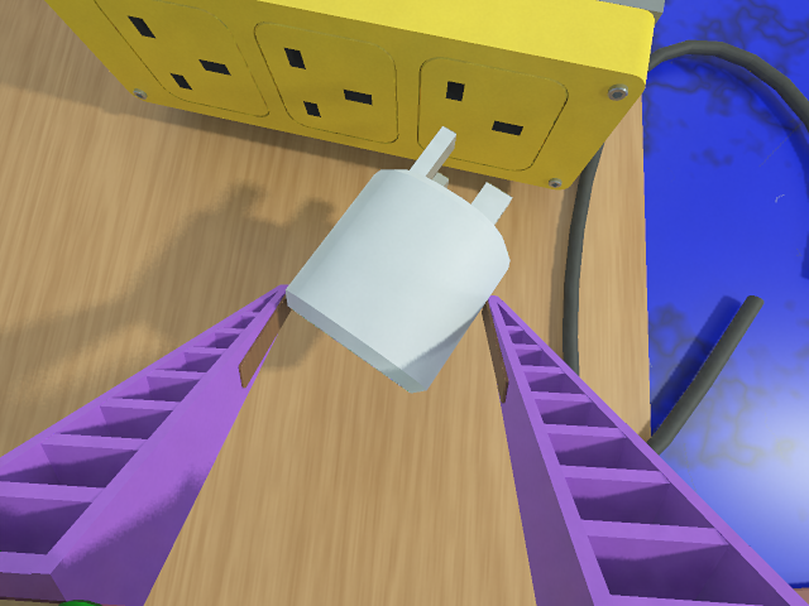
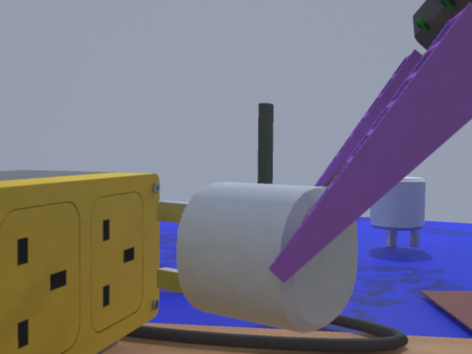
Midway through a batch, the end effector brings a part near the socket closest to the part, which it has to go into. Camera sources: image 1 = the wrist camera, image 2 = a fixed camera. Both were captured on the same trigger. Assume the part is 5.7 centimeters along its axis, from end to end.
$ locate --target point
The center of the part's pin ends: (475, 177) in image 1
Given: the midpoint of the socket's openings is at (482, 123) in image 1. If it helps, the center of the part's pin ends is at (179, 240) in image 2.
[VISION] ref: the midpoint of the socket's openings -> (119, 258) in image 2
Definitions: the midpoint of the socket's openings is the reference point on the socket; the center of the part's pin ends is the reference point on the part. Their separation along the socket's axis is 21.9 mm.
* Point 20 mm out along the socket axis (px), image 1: (468, 183)
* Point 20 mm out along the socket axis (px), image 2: (173, 261)
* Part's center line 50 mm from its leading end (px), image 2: (306, 257)
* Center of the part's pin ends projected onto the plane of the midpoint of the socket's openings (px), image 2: (120, 237)
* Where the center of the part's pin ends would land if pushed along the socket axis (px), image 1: (491, 108)
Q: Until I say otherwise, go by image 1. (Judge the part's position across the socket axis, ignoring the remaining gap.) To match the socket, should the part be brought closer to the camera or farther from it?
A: Farther
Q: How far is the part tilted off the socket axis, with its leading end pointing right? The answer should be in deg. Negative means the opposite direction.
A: 21
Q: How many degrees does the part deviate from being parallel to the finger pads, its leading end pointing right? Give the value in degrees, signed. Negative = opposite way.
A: 31
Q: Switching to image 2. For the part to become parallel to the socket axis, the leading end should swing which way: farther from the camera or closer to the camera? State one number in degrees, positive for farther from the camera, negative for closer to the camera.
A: -21
